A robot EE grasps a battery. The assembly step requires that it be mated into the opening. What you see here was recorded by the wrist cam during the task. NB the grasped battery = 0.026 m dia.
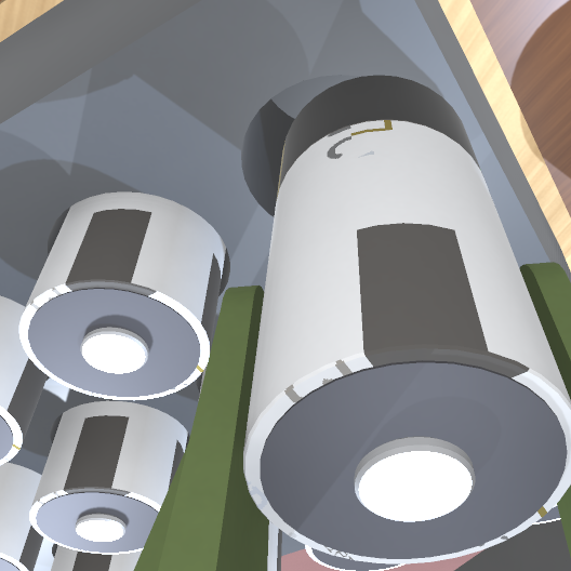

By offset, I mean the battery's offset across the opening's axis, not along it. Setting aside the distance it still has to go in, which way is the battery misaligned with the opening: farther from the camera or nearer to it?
Nearer
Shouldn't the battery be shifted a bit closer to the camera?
No
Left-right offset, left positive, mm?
-5 mm
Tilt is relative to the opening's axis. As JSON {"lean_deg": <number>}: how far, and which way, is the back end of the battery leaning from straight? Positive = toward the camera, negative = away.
{"lean_deg": 7}
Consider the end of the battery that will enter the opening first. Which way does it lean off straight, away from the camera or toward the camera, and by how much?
Away from the camera, 7°
